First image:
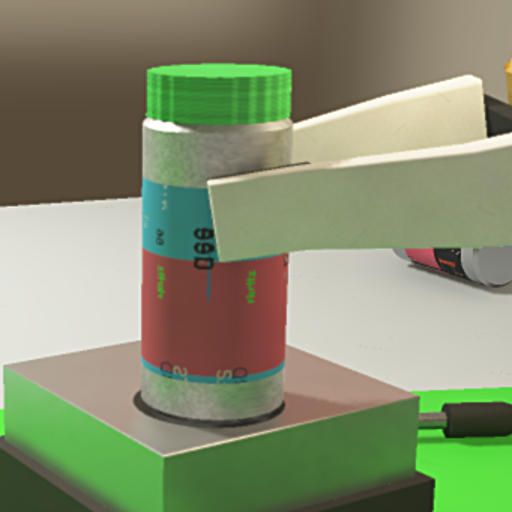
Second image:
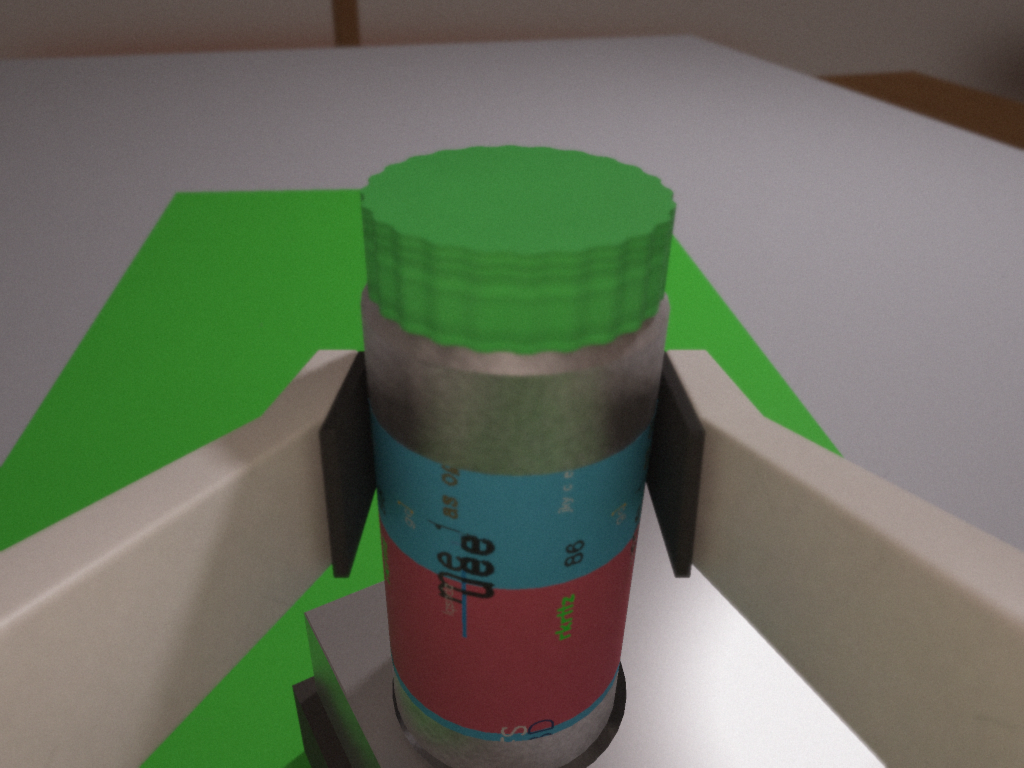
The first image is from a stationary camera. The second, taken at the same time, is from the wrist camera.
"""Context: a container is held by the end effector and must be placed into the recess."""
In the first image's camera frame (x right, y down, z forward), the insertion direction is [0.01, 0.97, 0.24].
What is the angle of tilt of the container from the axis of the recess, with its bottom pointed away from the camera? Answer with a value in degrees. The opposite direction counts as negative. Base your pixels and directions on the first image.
0.2
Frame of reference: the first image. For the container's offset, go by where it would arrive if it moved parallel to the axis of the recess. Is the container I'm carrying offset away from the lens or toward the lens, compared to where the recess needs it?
It's offset toward the lens.
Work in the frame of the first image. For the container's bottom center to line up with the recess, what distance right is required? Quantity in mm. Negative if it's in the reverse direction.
-0.8
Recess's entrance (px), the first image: x=208, y=401
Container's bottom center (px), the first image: x=211, y=401
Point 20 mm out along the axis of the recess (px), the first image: x=210, y=333
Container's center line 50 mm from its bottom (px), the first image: x=215, y=228
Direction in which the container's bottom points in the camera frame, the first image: [0.01, 0.97, 0.25]
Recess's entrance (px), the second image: x=509, y=679
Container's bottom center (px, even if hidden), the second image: x=505, y=681
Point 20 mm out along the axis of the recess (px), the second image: x=512, y=604
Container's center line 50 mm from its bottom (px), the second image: x=510, y=468
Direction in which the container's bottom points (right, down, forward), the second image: [-0.02, 0.84, 0.54]
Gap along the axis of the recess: 0.2 mm
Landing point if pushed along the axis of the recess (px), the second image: x=505, y=682
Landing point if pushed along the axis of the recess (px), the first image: x=211, y=402
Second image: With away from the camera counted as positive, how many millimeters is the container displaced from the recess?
-0.8 mm
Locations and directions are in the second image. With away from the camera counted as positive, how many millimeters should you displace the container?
0.8 mm
